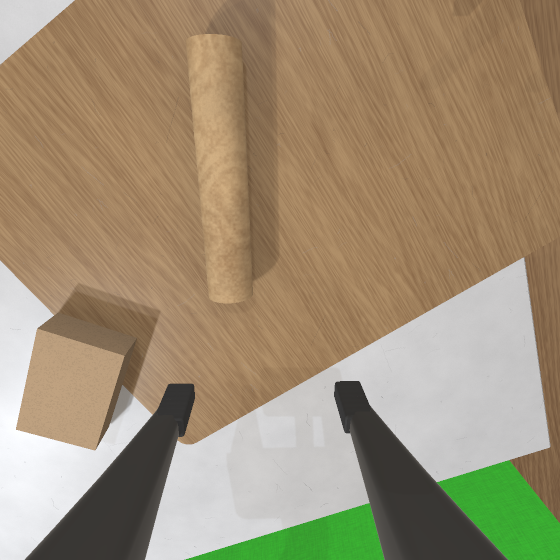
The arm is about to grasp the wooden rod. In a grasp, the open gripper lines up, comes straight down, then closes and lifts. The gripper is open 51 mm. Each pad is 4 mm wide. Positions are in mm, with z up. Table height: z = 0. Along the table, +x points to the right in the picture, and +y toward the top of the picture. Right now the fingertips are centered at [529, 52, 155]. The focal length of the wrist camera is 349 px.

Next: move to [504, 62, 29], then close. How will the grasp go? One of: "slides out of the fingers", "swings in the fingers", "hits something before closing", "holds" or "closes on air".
slides out of the fingers

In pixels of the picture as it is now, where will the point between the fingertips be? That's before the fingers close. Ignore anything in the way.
[229, 263]

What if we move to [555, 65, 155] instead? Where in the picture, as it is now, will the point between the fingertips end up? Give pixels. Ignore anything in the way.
[337, 355]

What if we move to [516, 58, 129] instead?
[235, 339]
